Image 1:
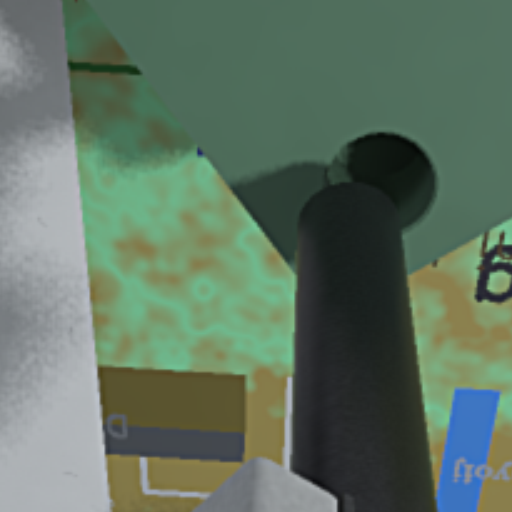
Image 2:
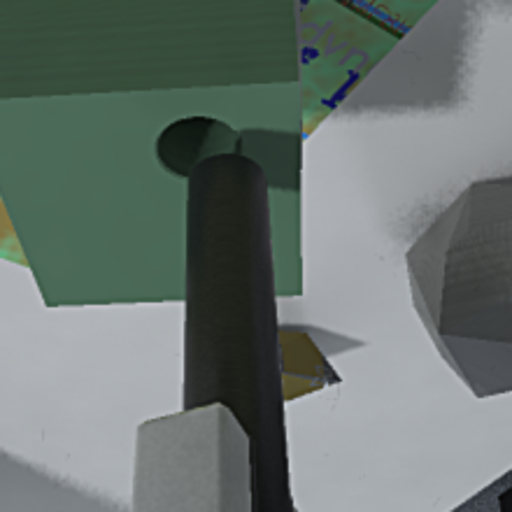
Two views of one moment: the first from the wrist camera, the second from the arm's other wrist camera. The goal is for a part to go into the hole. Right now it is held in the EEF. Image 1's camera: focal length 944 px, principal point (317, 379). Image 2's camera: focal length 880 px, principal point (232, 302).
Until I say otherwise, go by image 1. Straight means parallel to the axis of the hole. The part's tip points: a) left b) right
a

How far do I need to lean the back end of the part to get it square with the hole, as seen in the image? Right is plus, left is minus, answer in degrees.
-2°

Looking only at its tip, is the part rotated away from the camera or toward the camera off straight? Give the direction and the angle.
Toward the camera, 6°

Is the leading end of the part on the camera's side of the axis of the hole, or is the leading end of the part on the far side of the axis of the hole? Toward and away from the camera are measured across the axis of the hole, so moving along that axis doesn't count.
far side

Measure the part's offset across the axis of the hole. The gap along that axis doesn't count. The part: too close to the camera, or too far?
Too far
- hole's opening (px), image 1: (380, 186)
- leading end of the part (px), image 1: (348, 228)
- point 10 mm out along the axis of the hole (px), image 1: (381, 214)
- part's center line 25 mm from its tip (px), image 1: (354, 333)
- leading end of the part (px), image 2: (227, 185)
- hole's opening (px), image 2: (199, 150)
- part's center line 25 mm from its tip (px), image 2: (229, 282)
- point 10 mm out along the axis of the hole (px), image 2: (198, 188)
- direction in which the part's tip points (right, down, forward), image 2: [-0.02, -0.74, 0.67]
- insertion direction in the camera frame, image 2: [0.00, -0.81, 0.59]
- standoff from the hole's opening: 9.1 mm
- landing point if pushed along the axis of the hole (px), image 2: (227, 151)
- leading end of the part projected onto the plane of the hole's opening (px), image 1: (349, 202)

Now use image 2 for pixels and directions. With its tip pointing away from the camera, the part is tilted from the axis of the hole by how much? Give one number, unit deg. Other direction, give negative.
+6

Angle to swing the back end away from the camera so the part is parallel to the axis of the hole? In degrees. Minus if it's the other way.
+6

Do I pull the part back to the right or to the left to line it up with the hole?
left
